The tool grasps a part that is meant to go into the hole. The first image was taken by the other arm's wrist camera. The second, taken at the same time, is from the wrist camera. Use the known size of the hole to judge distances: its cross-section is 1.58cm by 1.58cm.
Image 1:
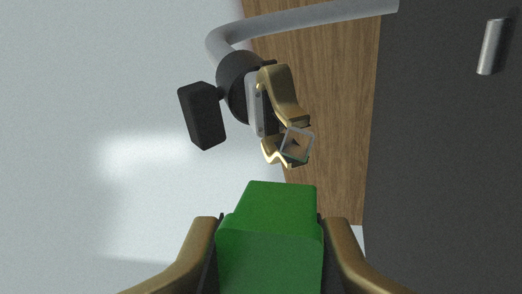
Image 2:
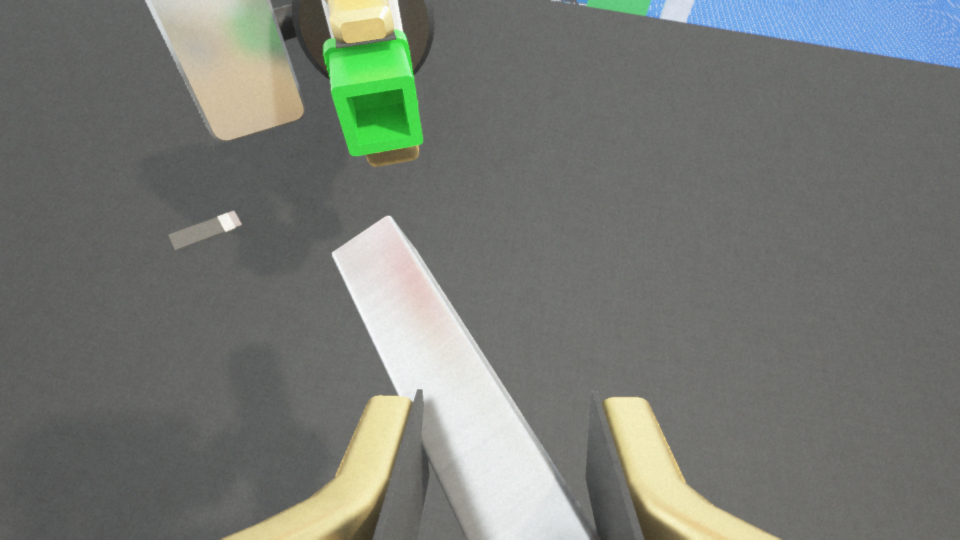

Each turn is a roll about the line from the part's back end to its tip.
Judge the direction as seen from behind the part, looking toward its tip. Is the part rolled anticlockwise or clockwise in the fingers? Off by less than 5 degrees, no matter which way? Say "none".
anticlockwise
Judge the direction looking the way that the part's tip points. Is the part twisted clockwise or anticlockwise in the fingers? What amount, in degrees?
17 degrees anticlockwise
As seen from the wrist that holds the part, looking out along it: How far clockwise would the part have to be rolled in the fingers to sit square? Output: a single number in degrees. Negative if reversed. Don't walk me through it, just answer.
17
